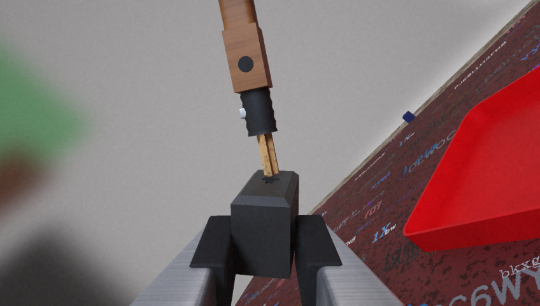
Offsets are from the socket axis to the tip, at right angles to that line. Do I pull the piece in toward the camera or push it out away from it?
Pull it in toward the camera, 3.5 mm.

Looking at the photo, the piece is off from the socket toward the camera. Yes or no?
No

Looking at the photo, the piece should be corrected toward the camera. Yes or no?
Yes

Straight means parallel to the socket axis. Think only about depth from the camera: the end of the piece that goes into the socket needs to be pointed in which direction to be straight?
Away from the camera

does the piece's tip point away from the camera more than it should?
no

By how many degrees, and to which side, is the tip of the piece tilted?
11° to the right

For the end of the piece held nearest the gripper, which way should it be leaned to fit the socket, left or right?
right

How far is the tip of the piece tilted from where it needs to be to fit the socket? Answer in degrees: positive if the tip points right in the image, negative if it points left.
+11°
